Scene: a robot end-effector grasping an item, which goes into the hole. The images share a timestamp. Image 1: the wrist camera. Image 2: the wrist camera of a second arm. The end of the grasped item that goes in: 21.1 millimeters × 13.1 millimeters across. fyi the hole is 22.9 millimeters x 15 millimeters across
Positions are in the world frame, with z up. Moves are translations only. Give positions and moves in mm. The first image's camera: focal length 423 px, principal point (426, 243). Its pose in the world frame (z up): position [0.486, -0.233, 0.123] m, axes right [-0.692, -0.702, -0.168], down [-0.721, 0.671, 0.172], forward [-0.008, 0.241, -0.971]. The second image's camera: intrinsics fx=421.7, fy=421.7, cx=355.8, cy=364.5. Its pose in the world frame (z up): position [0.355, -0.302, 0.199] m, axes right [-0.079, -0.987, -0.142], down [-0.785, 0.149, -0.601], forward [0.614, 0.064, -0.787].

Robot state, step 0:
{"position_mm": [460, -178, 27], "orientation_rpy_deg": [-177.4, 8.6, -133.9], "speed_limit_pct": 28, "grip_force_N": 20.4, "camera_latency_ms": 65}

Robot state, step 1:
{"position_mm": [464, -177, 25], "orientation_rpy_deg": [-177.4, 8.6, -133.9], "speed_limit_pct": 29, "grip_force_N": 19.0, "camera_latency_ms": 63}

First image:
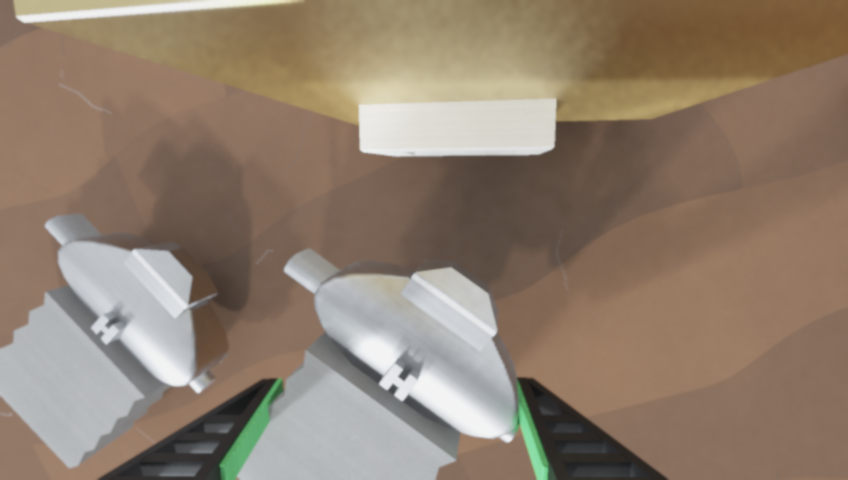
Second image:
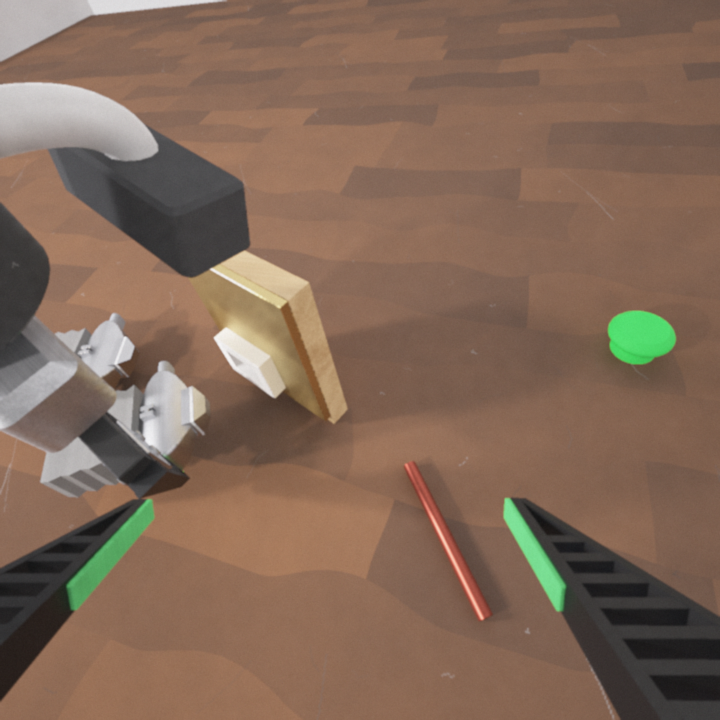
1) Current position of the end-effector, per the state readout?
[464, -177, 25]
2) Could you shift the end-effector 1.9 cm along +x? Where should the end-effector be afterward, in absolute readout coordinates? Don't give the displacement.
[483, -177, 25]
